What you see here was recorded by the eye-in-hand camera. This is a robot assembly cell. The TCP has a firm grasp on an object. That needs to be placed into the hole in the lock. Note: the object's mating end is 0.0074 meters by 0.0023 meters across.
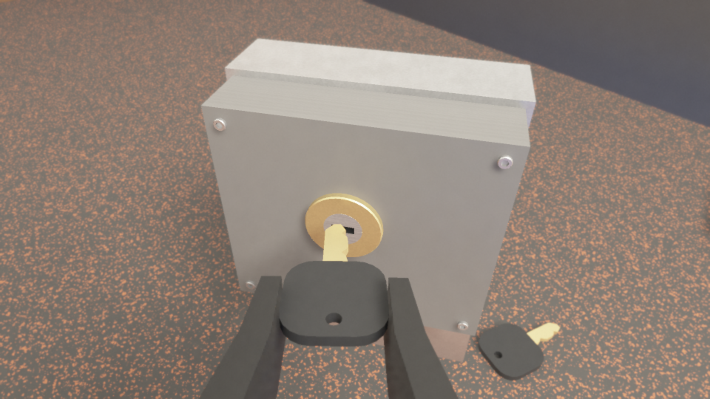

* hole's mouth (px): (342, 229)
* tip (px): (337, 227)
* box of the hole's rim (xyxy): [331, 224, 354, 234]
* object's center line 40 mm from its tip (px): (333, 324)
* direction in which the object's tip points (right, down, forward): [-0.01, -0.53, 0.85]
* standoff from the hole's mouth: 7.7 mm
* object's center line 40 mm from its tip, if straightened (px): (296, 332)
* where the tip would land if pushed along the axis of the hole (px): (343, 211)
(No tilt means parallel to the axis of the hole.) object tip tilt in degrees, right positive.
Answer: -11
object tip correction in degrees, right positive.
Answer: 11
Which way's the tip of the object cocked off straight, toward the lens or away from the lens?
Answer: Away
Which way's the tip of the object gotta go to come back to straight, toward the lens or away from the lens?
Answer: Toward
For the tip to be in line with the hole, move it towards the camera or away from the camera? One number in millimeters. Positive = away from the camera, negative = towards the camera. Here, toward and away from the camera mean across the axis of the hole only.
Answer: 7.5
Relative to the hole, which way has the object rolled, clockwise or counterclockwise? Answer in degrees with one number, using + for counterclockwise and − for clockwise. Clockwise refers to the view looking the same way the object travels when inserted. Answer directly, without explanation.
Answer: 0
